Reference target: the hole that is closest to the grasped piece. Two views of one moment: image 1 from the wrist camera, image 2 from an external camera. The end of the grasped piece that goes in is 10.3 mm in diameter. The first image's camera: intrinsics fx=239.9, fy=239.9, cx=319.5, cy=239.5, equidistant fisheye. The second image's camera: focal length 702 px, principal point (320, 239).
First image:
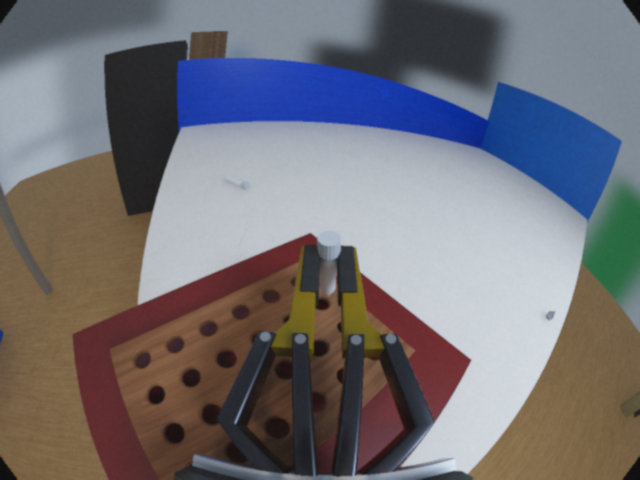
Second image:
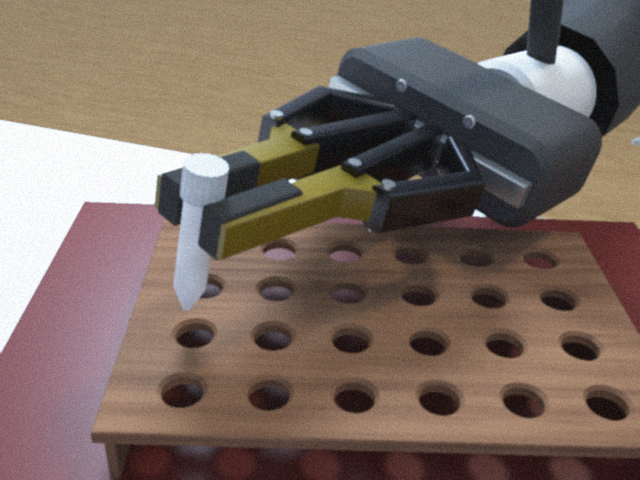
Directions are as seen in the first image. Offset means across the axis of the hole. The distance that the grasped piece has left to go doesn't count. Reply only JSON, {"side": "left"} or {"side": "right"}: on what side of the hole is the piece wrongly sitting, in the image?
{"side": "right"}

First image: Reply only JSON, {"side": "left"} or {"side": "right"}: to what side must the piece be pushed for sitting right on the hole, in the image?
{"side": "left"}

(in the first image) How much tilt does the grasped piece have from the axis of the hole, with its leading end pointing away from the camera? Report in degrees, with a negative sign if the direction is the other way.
6

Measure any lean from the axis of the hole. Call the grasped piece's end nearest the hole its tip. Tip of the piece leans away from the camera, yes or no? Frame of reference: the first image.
Yes

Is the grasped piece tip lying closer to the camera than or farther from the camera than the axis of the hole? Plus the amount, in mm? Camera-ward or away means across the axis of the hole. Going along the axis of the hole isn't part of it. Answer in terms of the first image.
0.7 mm farther

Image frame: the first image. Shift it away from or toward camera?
Toward

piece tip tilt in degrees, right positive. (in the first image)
7

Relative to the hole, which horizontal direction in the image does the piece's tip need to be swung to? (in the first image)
Left
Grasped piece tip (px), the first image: (327, 295)
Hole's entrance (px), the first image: (321, 302)
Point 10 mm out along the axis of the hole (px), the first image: (323, 293)
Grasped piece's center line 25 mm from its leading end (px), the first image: (328, 272)
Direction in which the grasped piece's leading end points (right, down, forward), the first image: [0.00, 0.74, 0.67]
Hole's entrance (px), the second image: (194, 332)
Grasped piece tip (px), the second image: (186, 307)
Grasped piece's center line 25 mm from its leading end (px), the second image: (195, 246)
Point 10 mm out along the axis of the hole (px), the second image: (193, 309)
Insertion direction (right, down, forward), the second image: [-0.05, 0.84, 0.54]
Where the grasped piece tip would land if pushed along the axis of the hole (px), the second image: (188, 328)
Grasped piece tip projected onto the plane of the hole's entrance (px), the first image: (325, 302)
